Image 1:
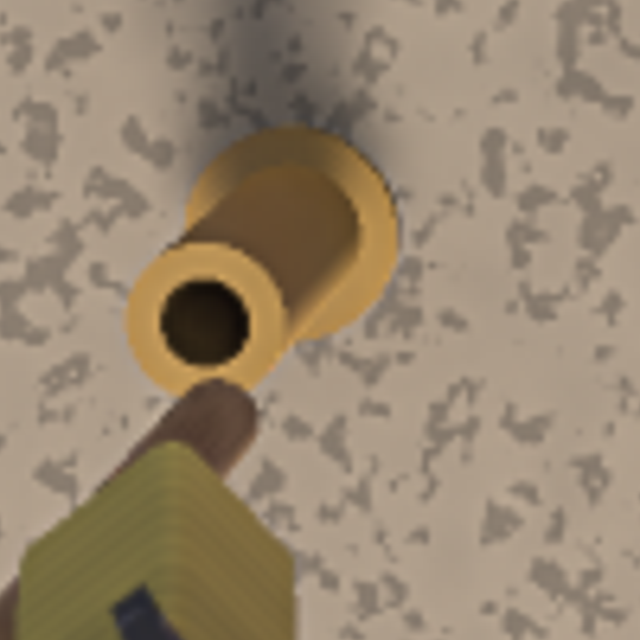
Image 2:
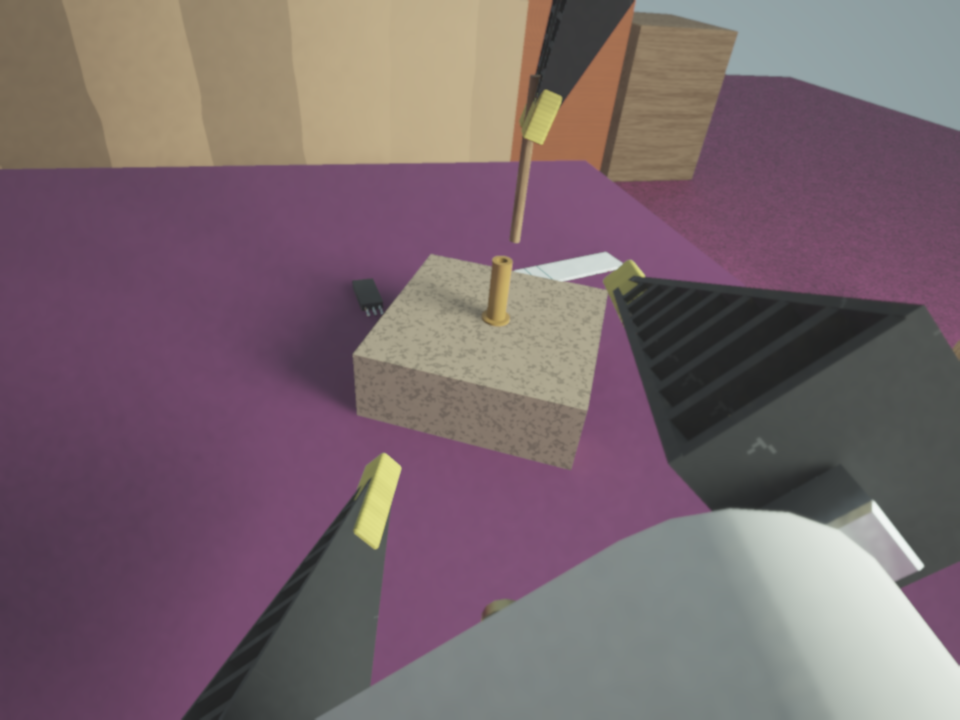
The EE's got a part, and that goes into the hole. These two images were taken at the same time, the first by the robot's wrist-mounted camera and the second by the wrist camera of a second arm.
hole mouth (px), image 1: (204, 323)
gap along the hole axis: 9 mm
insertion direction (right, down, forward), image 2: [-0.08, 0.79, 0.61]
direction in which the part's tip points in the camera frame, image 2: [-0.08, 0.79, 0.61]
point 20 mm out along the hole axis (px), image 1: (124, 406)
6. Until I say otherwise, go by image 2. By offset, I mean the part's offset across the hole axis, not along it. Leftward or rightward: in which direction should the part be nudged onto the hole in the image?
Leftward
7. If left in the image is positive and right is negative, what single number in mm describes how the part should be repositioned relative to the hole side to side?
+4 mm
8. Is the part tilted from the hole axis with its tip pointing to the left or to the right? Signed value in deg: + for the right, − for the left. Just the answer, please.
0
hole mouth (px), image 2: (502, 260)
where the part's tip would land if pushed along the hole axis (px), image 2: (511, 261)
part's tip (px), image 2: (514, 240)
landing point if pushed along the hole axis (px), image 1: (249, 382)
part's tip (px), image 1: (217, 420)
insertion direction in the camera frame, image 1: [0.24, -0.23, 0.94]
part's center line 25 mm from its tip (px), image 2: (522, 176)
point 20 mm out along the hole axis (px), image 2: (508, 212)
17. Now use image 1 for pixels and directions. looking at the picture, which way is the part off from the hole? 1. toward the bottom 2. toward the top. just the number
1
